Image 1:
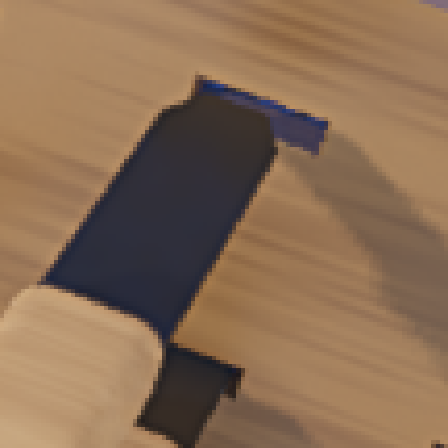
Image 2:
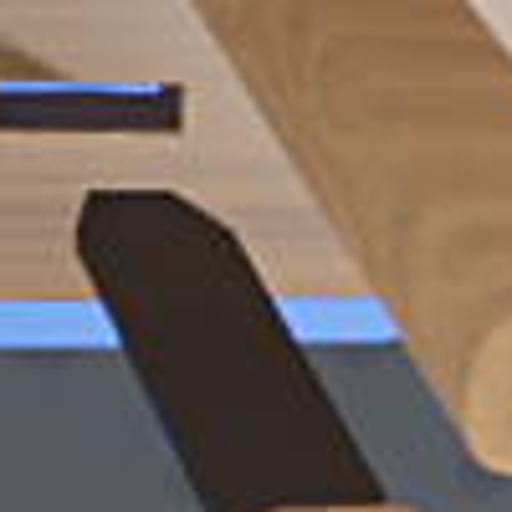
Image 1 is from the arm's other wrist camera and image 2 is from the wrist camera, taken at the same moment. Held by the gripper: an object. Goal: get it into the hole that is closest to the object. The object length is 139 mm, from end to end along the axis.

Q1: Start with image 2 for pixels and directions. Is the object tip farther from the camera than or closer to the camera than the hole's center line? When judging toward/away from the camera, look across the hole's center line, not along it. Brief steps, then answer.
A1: Image 2: leading end at x=130, y=193, hole at x=89, y=107
Image 1: leading end at x=236, y=106, hole at x=257, y=115
Let g be the gap along the axis, d the offset away from image 2's camera, and s the offset to the right in image 2
s ≈ -0.4 mm
In image 2 it looks 7.3 mm out along the axis: 0.46 g + 0.89 d = 7.3
In image 1 it looks 0.4 mm out along the axis: 0.43 g - 0.67 d + 0.61 s = 0.4
Solving: g = 7.9 mm, d = 4.1 mm
Answer: farther
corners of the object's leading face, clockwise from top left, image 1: x=206, y=92, x=268, y=114, x=266, y=121, x=204, y=99
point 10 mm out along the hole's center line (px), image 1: x=235, y=151
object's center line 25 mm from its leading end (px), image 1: x=174, y=202
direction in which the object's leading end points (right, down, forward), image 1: [0.34, -0.56, 0.75]
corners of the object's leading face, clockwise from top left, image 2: x=87, y=189, x=172, y=189, x=172, y=198, x=87, y=198
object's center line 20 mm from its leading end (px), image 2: x=193, y=311
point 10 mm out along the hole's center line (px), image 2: x=119, y=162
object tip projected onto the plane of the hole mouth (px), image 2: x=107, y=151
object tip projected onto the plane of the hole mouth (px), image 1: x=253, y=80
